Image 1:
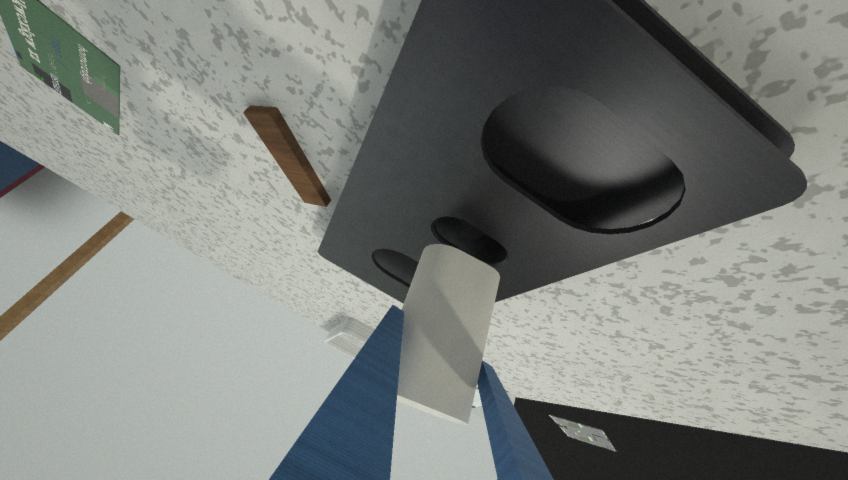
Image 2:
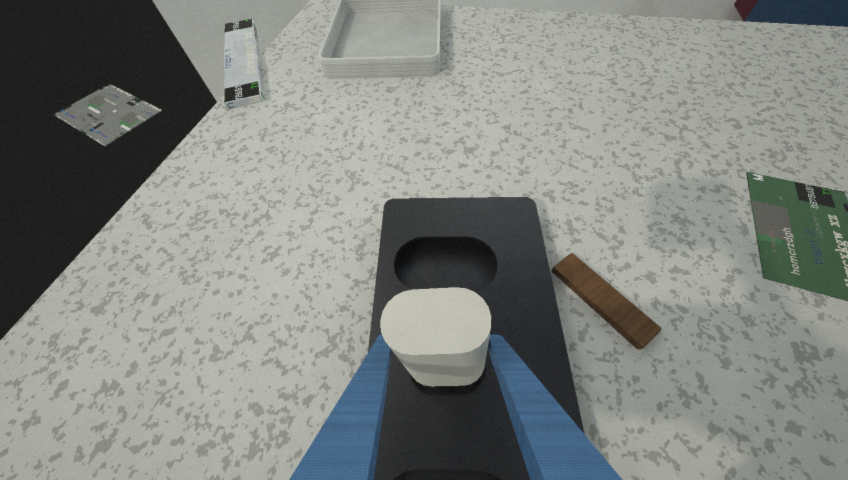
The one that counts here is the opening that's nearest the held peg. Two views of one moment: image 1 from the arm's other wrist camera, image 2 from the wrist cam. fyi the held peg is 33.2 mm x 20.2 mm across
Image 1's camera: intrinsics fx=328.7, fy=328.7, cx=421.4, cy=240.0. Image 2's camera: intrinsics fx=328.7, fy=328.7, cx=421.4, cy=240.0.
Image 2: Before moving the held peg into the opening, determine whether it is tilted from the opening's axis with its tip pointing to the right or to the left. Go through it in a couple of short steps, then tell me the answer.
Tip at (445, 360)
50 mm back along its center line: (435, 323)
If it were straight, that would be at (448, 322)
The difference has a component of 12.7 px to the left
At about 3.26 px/mm, that's 12.7 / 3.26 = 3.9 mm
Its back end leans asin(3.9 / 50) = 4° that way, so its tip points to the right
Answer: Right
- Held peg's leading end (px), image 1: (461, 265)
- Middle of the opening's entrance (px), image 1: (469, 243)
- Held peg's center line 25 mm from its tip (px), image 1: (444, 324)
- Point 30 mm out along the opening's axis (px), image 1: (444, 306)
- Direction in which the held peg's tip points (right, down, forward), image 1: [0.31, -0.81, 0.50]
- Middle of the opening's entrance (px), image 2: (447, 368)
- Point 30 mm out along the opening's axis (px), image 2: (448, 352)
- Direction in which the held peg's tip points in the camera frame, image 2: [0.12, 0.54, 0.83]
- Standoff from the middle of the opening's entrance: 10.6 mm
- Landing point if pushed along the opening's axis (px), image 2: (445, 366)
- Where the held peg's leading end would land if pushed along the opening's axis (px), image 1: (469, 245)
